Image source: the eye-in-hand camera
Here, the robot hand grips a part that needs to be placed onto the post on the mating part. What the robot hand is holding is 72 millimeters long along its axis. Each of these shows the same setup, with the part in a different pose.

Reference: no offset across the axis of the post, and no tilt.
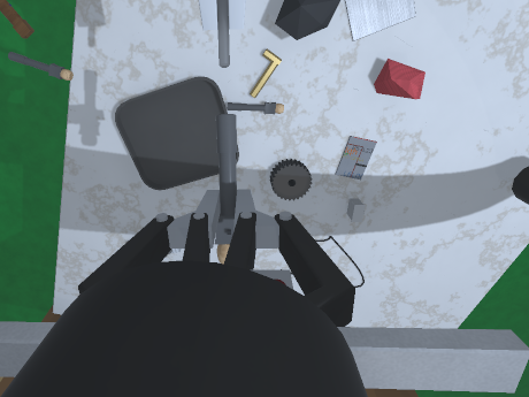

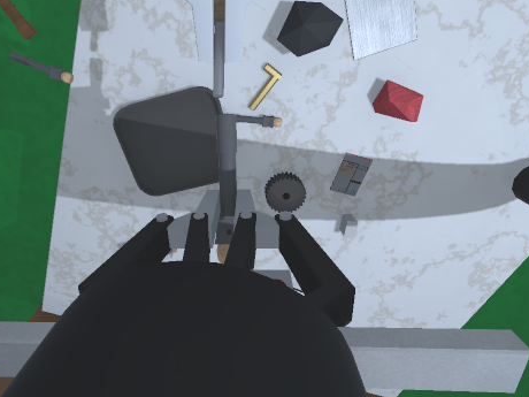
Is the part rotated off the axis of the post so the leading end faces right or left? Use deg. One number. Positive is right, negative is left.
-3
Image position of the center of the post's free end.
(218, 97)
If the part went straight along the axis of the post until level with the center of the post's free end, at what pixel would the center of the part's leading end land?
(226, 97)

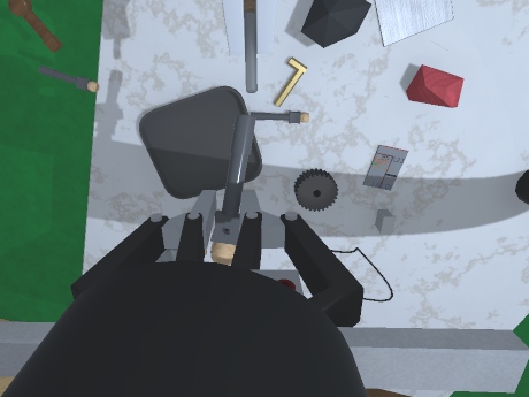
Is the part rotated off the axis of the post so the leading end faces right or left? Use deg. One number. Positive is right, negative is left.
11
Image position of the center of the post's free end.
(251, 92)
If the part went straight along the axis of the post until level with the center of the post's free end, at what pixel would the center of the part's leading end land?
(245, 95)

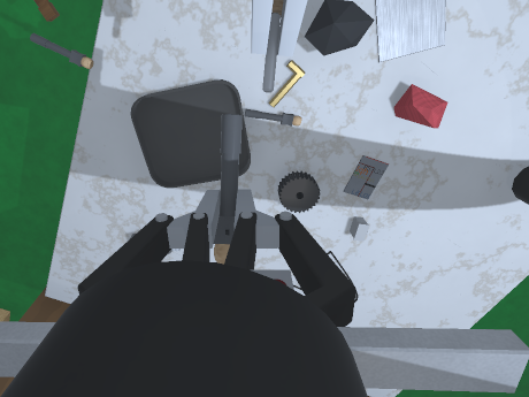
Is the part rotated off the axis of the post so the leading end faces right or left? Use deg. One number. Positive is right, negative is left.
-2
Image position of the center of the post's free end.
(267, 91)
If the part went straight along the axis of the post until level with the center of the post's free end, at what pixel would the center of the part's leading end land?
(234, 89)
